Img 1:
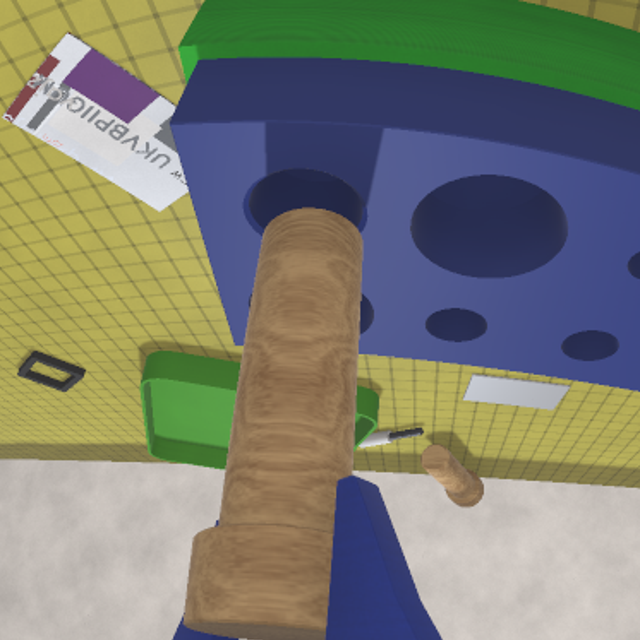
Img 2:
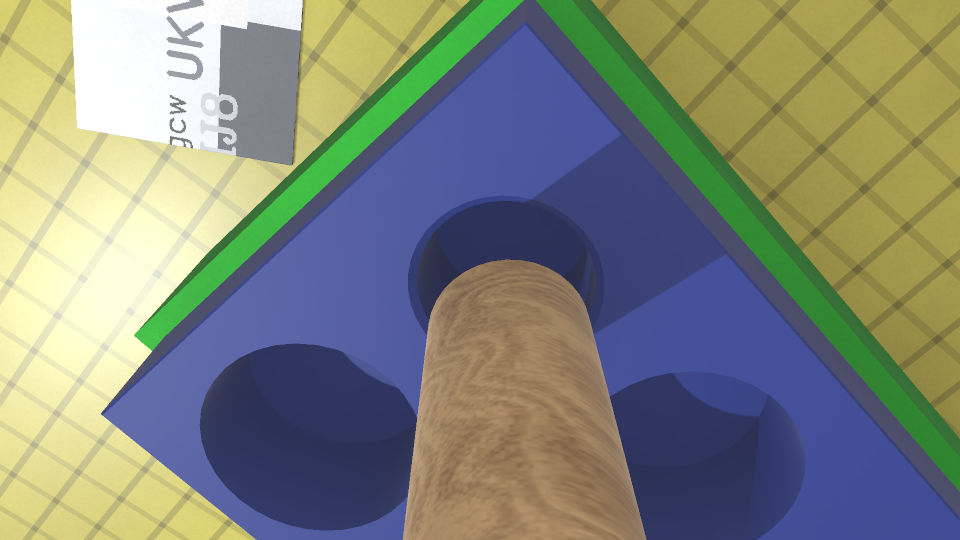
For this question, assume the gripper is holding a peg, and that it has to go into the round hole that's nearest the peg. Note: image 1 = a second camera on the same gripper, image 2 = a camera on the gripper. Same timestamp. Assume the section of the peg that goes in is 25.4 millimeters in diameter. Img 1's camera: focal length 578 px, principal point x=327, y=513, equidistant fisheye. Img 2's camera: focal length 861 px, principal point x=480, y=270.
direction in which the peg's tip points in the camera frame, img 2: [0.00, -0.40, 0.92]
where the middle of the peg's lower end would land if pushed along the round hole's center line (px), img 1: x=316, y=216
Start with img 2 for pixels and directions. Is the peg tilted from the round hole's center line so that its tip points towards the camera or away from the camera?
away
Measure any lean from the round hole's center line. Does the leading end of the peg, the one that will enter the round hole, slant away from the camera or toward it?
away
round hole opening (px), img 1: x=304, y=212
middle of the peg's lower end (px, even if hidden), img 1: x=313, y=239
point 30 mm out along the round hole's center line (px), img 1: x=290, y=304
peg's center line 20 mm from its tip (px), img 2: x=513, y=397
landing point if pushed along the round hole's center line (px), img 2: x=511, y=305
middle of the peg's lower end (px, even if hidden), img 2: x=508, y=329
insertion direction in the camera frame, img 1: [0.10, -0.97, 0.23]
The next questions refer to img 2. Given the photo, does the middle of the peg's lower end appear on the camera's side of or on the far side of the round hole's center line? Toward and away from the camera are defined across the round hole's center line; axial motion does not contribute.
far side
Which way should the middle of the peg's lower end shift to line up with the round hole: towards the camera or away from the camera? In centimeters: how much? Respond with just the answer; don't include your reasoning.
0.30 cm towards
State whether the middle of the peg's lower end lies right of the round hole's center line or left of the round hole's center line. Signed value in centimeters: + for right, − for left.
0.13
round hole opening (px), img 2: x=505, y=288
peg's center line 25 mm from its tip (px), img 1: x=304, y=315
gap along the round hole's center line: 0.82 cm
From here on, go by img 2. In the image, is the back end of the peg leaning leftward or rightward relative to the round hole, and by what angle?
Rightward, 4°
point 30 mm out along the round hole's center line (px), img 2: x=494, y=387
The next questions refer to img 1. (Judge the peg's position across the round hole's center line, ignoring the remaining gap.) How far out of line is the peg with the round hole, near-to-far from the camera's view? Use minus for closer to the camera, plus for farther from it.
+1.0 mm
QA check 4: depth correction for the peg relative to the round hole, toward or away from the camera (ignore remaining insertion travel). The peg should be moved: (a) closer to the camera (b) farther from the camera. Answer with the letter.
a
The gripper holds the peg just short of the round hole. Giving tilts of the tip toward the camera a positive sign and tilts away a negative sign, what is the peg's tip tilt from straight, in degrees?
-4°
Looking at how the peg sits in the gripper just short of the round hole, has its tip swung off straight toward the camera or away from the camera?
Its tip has swung 4° away from the camera.
